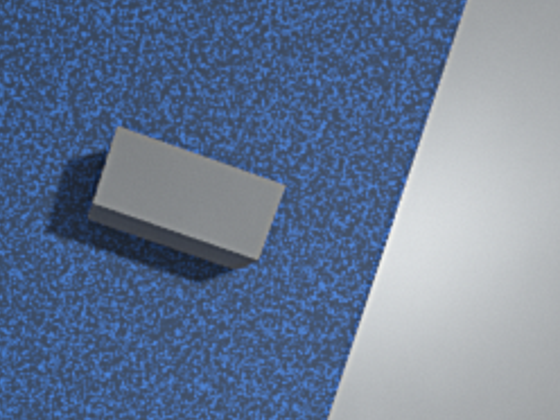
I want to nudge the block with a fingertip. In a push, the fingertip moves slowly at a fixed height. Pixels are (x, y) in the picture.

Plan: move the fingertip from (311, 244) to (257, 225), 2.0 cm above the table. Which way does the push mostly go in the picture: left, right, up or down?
left

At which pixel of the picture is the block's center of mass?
(181, 203)

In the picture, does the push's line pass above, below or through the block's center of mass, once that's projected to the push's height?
Through it

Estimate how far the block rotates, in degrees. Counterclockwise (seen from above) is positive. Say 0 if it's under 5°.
0
